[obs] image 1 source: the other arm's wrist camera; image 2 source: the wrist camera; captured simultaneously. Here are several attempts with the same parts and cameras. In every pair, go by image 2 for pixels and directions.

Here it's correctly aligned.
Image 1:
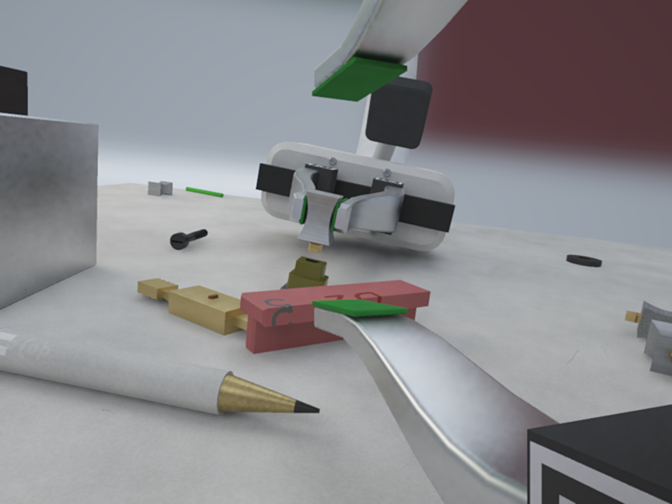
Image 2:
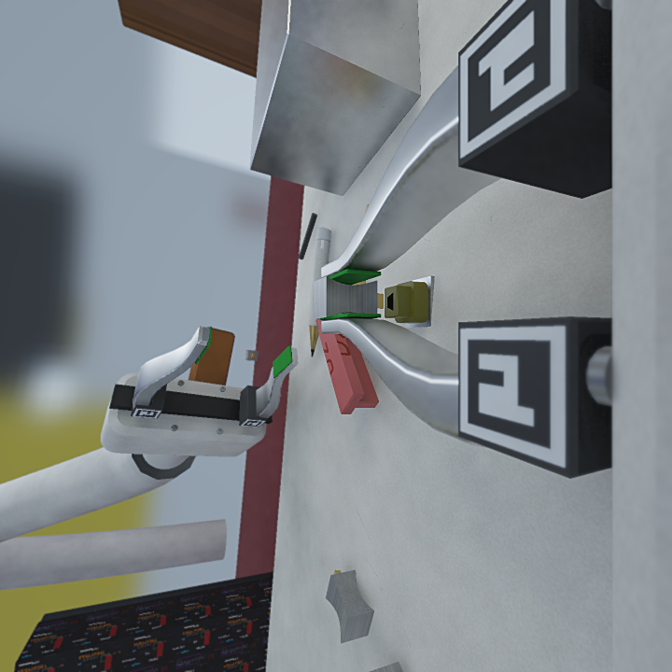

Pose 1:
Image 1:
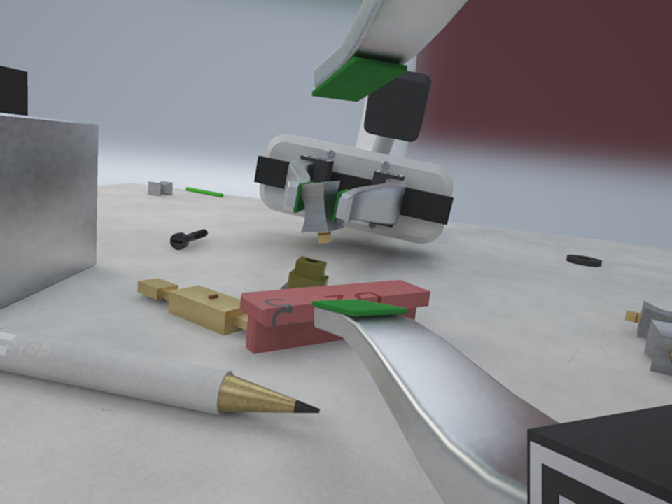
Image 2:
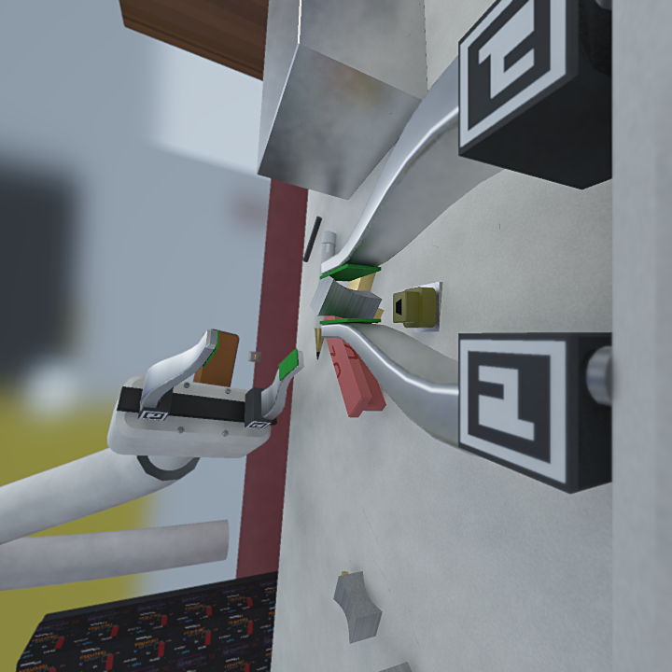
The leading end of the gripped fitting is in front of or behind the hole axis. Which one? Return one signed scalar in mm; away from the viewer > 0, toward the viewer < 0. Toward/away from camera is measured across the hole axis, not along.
-0.4
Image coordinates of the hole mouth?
(398, 307)
